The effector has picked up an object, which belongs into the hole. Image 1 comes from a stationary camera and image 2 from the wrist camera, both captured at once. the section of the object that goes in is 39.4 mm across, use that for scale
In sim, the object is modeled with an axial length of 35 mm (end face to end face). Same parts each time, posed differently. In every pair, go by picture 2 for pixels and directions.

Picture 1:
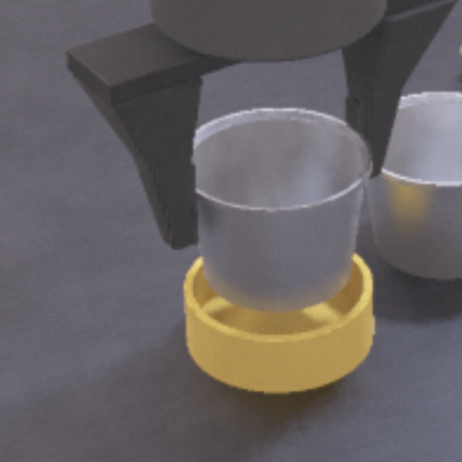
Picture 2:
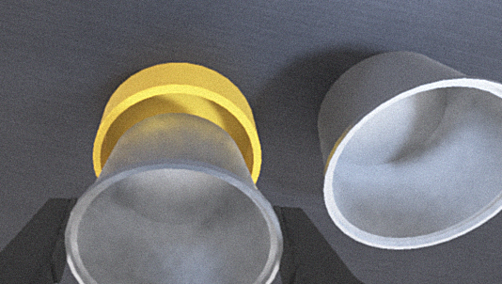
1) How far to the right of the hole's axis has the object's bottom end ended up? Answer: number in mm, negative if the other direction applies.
0
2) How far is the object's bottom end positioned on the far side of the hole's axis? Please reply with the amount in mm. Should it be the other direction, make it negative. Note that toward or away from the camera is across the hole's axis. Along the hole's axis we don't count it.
0
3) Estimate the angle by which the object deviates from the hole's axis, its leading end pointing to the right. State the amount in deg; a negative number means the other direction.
0
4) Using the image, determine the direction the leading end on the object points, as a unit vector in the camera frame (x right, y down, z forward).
[0.03, -0.62, 0.78]

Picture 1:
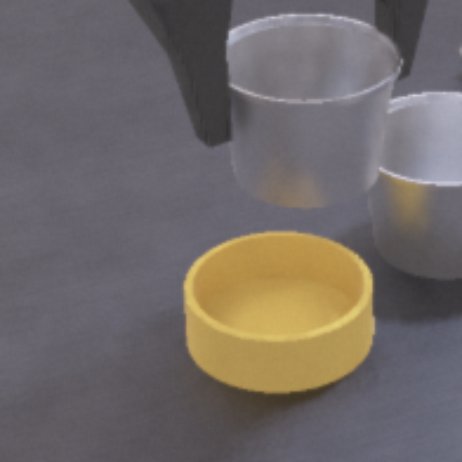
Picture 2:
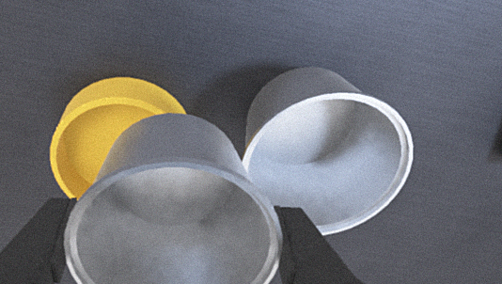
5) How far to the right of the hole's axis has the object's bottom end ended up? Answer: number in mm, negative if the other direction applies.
16
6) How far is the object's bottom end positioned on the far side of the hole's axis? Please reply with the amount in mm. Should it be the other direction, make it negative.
-14
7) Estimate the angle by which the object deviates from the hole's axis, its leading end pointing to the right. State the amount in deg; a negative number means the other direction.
-1
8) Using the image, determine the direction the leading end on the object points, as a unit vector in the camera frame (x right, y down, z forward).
[0.00, -0.61, 0.79]

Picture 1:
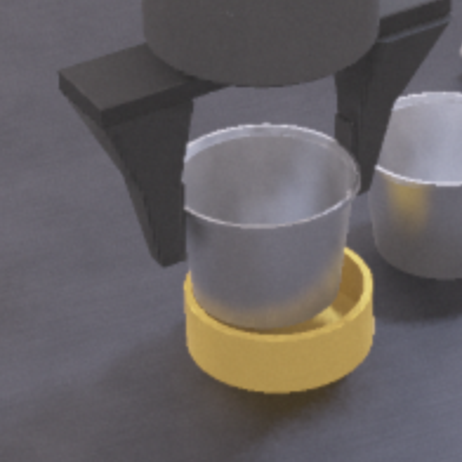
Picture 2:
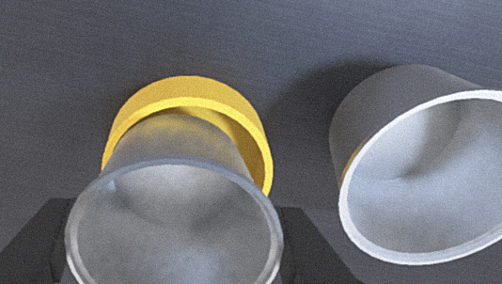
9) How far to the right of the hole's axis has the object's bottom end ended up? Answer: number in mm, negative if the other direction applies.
-3
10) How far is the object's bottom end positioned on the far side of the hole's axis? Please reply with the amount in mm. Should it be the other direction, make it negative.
-1
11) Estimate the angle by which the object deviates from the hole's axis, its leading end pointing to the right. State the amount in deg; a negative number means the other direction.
0
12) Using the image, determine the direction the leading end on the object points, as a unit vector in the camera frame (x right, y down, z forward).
[0.03, -0.59, 0.80]

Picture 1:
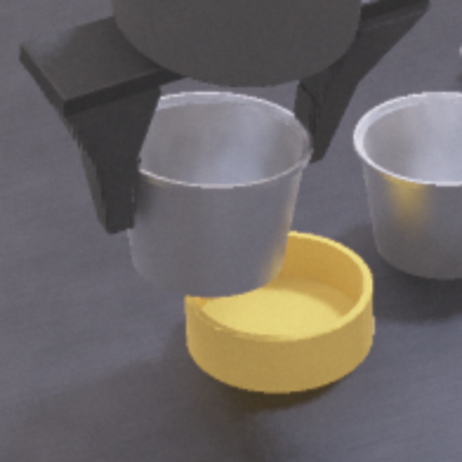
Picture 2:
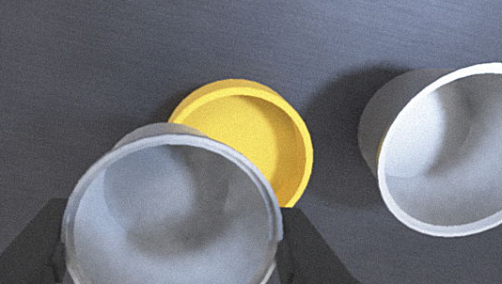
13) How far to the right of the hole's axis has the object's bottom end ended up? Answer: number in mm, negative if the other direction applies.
-22
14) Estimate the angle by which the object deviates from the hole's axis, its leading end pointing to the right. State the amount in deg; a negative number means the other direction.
-5
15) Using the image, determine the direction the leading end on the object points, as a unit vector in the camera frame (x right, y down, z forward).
[-0.05, -0.42, 0.90]

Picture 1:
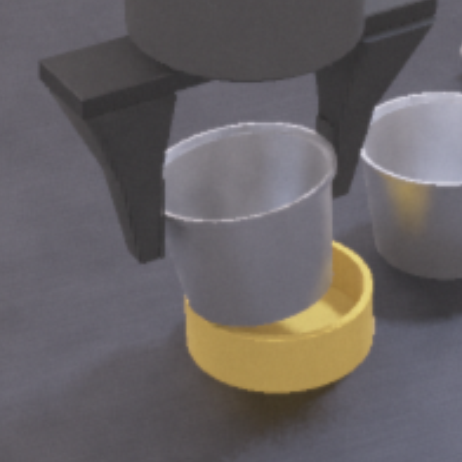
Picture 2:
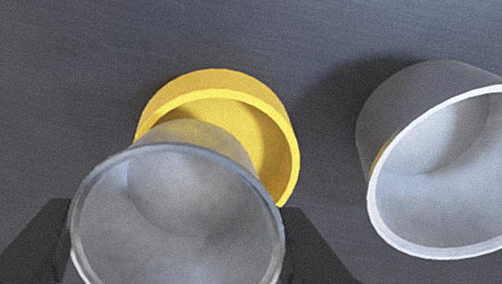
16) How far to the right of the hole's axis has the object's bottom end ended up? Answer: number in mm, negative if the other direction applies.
-7
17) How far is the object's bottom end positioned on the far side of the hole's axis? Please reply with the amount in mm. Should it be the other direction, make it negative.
2
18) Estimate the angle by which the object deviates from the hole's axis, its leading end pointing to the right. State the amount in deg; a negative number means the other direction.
5
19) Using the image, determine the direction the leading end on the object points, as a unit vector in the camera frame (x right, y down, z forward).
[0.14, -0.50, 0.86]
